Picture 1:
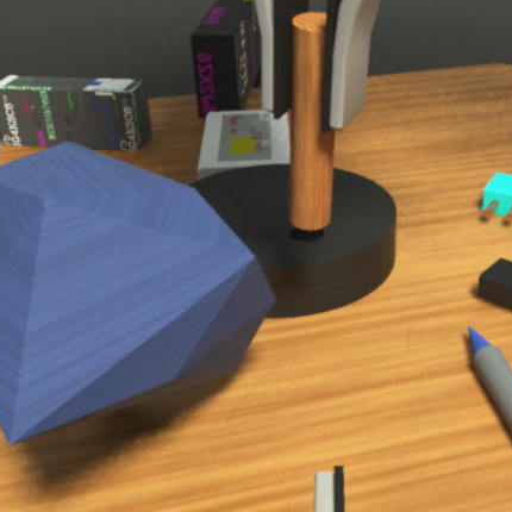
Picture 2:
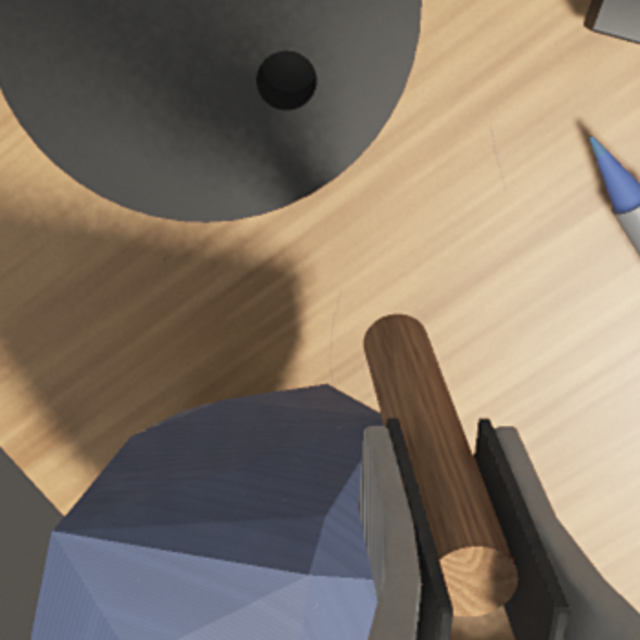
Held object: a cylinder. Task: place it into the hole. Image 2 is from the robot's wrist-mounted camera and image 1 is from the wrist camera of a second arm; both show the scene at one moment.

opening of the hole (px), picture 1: (306, 233)
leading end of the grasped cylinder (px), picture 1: (309, 217)
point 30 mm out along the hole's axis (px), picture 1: (303, 138)
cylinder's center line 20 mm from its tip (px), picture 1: (312, 146)
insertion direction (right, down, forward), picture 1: [0.02, 0.87, 0.49]
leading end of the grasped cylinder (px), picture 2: (395, 341)
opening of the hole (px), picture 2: (286, 80)
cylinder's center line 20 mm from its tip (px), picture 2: (420, 421)
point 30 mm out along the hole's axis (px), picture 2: (277, 123)
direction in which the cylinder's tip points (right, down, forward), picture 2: [-0.01, -0.38, 0.92]
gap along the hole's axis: 25 mm
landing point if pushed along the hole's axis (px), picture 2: (387, 280)
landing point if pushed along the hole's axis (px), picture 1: (312, 304)

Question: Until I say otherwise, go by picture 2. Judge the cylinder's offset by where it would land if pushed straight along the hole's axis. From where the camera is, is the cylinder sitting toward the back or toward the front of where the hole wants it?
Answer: back

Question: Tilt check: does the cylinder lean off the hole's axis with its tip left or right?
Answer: left

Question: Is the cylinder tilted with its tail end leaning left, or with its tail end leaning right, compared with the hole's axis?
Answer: right

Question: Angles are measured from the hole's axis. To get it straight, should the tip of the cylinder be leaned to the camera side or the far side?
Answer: Lean it 7.0° to the far side.

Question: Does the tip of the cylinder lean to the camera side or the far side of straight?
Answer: It leans to the camera side, by 7.0°.
